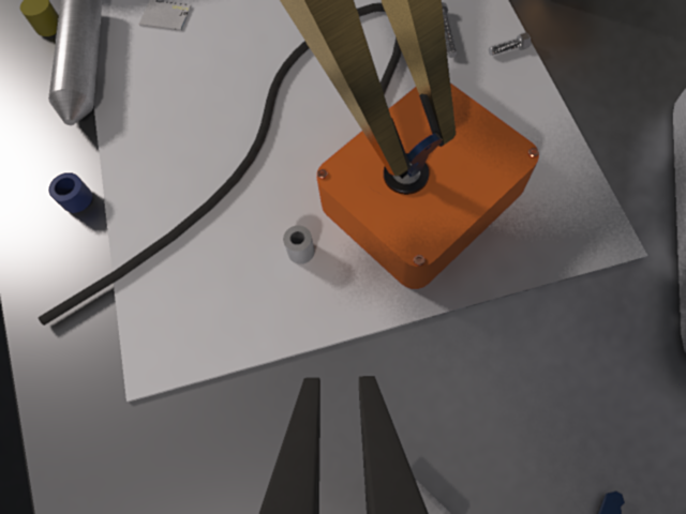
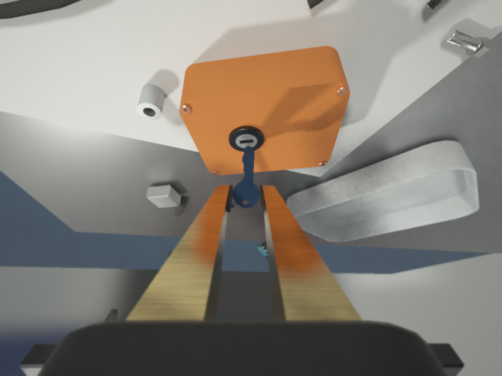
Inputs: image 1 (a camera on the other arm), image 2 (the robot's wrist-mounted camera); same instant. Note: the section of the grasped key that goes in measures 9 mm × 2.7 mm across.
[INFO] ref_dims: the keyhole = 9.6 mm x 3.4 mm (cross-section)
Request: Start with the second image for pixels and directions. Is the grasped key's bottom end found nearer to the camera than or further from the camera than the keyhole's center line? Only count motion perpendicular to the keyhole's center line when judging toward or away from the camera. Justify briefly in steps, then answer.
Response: The second image: tip at x=248, y=146, keyhole at x=246, y=141
The first image: tip at x=413, y=173, keyhole at x=406, y=171
Let g be the gap along the axis, d the offset away from the second image's camera, and s the offset to the right in the second image
s ≈ 1.4 mm
In the second image it looks 3.7 mm out along the axis: 0.77 g + 0.64 d = 3.7
In the first image it looks -0.7 mm out along the axis: 0.53 g - 0.6 d + 0.59 s = -0.7
Solving: g = 1.6 mm, d = 3.9 mm
Answer: further
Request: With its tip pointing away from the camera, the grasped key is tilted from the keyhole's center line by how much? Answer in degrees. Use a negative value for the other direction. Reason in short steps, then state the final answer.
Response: If it were straight, the grasped key would be seen about 52° from end-on
It's seen about 64° from end-on
Its back end leans 64 - 52 = 12° further from the camera, so its tip points nearer to the camera
Answer: -12
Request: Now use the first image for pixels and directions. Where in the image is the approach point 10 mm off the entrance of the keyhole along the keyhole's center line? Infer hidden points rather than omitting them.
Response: x=407, y=161
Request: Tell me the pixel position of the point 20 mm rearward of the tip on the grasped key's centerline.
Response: x=419, y=160
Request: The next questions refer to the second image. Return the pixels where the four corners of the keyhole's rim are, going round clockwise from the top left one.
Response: x=239, y=140, x=253, y=139, x=253, y=142, x=240, y=143
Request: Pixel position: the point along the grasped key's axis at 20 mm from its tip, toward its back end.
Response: x=247, y=173
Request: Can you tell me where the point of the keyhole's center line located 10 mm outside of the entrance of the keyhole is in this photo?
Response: x=246, y=153
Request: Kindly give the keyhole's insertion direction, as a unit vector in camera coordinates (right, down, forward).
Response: [-0.02, -0.89, 0.46]
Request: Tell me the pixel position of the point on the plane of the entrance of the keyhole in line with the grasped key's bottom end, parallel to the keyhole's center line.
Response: x=248, y=145
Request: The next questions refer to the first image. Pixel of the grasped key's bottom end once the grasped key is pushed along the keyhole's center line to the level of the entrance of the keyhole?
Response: x=412, y=175
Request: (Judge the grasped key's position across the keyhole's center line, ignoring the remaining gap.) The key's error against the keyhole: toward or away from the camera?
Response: Toward
